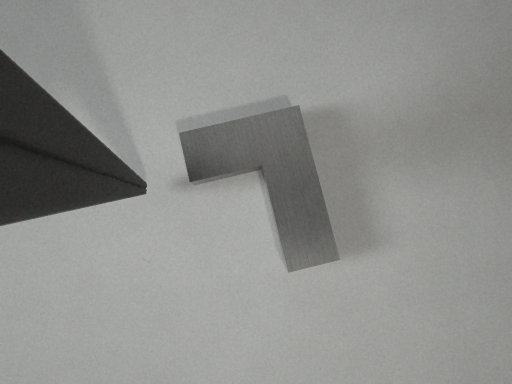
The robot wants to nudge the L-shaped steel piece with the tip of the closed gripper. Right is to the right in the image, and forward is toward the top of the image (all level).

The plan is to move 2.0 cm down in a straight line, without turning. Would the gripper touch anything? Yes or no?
Yes
